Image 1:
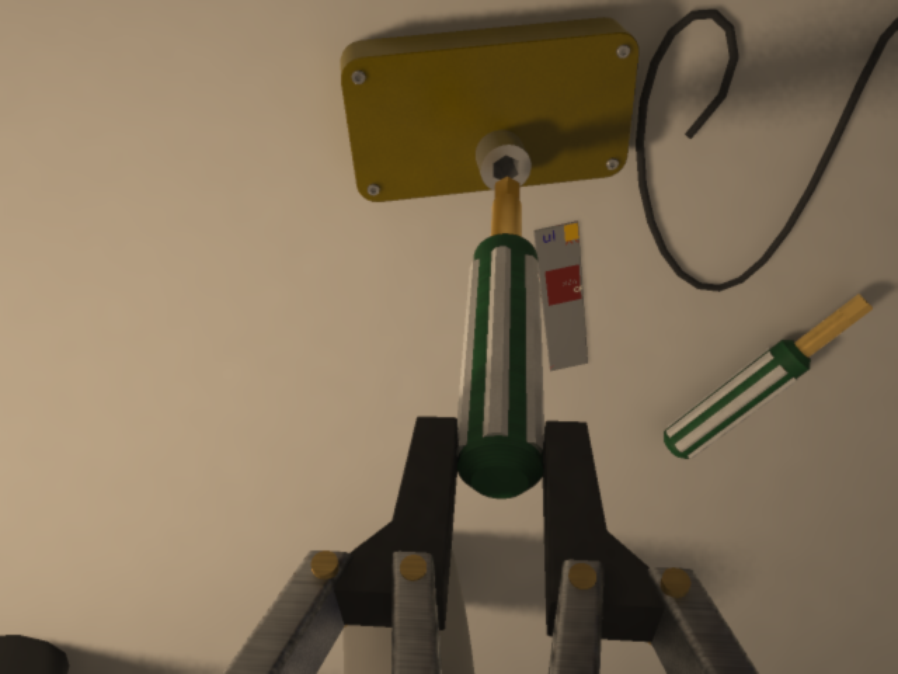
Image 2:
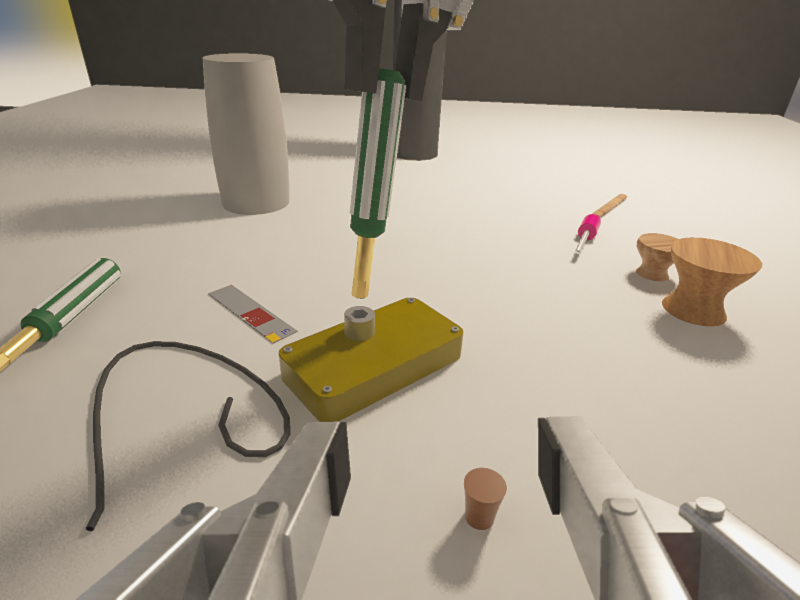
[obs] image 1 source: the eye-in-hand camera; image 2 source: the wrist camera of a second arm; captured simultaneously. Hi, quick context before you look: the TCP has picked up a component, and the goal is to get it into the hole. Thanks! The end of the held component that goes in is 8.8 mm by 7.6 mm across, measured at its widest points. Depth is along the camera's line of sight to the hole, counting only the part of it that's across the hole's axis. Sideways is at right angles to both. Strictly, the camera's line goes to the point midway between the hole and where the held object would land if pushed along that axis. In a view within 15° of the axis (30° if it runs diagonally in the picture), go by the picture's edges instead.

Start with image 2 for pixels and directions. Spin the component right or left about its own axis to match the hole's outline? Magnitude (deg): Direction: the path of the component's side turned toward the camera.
right, 1.1°

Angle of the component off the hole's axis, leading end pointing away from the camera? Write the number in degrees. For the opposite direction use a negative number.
-10.0

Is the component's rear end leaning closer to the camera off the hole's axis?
no

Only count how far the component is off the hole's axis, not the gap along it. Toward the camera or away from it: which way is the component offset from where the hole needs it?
Away

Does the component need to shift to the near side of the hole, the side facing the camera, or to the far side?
near

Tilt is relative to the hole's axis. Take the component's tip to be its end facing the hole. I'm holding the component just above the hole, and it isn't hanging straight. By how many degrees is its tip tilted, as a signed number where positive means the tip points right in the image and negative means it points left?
-7.0°

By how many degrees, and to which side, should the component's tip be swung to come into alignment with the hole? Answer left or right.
7.0 degrees, right
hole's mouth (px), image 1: [505, 168]
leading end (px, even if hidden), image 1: [507, 188]
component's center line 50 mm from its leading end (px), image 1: [504, 293]
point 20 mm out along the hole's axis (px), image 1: [518, 199]
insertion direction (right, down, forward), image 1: [-0.12, -0.62, 0.77]
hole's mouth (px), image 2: [359, 313]
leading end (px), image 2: [359, 296]
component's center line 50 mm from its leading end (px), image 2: [370, 200]
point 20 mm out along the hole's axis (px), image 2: [359, 280]
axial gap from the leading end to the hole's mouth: 10 mm
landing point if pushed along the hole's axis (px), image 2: [359, 311]
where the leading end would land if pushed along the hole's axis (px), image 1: [501, 174]
